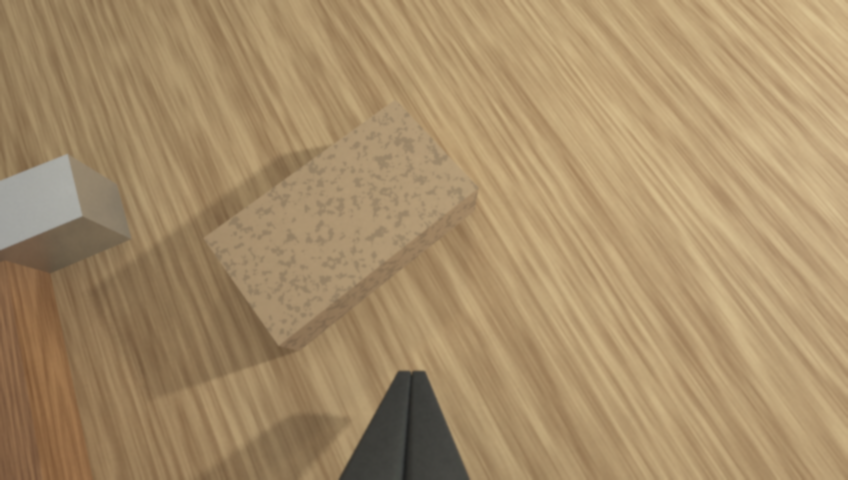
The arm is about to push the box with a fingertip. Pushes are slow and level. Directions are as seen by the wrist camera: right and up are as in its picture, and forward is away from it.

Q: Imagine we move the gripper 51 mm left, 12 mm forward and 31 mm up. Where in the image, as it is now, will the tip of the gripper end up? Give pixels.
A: (262, 278)

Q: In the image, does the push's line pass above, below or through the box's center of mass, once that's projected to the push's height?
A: Below it

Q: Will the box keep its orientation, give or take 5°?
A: No.

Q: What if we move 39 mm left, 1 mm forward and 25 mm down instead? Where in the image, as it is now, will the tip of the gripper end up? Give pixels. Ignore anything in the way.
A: (290, 458)

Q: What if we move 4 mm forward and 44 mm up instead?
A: (412, 240)
